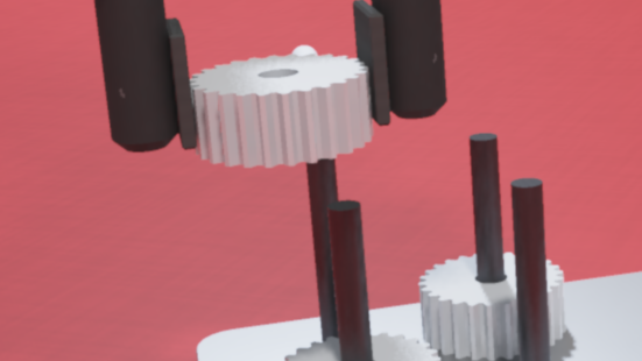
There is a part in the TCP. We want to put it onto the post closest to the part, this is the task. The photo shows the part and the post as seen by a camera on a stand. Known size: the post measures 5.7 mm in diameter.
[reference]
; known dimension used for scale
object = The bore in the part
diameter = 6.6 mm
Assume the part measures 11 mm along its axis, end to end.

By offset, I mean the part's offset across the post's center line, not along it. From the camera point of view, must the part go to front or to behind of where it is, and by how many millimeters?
To behind, 4.6 mm
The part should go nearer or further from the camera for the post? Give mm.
Further, 4.6 mm.
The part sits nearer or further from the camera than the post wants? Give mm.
Nearer, 4.6 mm.
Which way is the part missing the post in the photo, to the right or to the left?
It's missing it to the left.
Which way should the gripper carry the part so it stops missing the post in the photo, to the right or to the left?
It should carry it to the right.
